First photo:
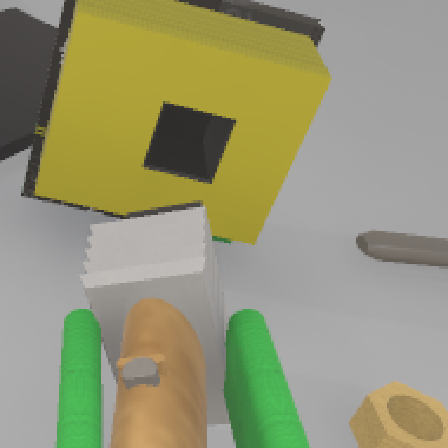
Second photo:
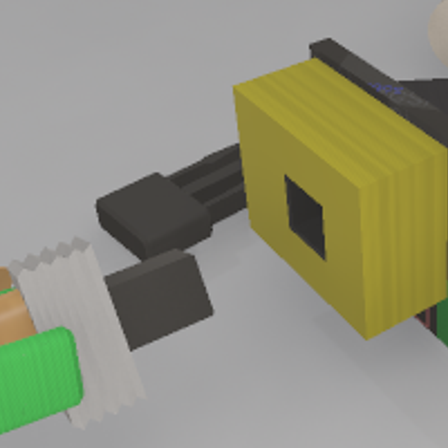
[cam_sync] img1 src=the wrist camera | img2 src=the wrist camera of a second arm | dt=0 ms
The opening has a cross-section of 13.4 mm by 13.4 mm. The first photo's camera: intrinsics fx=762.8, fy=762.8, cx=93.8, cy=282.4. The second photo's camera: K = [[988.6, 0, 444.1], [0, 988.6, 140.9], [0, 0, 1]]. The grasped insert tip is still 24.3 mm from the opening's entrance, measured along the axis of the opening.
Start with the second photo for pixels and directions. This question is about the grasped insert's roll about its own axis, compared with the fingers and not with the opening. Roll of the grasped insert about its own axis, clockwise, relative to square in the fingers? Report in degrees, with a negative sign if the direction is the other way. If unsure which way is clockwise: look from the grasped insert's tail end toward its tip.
-15

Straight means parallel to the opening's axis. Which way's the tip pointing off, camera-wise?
Toward the camera.

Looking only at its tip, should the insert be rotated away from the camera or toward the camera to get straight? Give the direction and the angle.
Away from the camera, 4°

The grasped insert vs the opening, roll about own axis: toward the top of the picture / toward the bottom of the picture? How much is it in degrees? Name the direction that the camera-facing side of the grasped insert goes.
up, 29 deg

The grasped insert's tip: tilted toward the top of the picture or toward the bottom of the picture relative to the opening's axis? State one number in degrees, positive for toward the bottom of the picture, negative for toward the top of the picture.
2

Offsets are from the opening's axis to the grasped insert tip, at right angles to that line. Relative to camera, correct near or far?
Near

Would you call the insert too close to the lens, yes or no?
No

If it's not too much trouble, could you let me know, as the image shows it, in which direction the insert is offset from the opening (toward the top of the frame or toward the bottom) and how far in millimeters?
Toward the bottom of the frame, 3 mm

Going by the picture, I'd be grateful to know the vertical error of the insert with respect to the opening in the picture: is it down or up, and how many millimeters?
Down, 3 mm
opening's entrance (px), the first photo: (188, 144)
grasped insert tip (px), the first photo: (171, 236)
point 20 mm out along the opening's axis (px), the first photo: (195, 198)
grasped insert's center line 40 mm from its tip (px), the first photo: (162, 407)
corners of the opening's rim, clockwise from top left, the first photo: (165, 105), (233, 121), (209, 180), (145, 165)
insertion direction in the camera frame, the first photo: [0.03, -0.61, 0.79]
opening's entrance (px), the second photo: (305, 217)
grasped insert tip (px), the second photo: (195, 280)
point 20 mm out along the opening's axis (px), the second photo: (218, 255)
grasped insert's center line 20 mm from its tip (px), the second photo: (97, 321)
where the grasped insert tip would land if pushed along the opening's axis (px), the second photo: (300, 233)
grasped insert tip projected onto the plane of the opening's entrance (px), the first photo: (165, 166)

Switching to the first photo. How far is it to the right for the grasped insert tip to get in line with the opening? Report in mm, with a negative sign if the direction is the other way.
5

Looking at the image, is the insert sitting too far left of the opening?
Yes

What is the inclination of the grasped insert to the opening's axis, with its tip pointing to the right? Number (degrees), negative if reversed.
4
